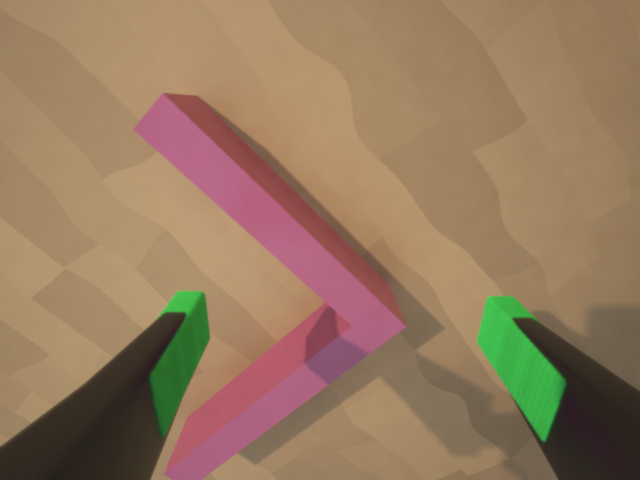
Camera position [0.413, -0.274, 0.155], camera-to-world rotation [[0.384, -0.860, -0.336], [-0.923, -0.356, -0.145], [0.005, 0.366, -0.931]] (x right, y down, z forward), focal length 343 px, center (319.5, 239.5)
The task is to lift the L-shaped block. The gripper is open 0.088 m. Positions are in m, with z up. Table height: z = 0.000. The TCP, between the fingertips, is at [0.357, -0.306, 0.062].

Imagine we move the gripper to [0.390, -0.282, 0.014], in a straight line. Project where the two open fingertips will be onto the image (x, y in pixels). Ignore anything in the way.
[206, 167] and [421, 172]

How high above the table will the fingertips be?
0.014 m

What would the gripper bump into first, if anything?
The L-shaped block
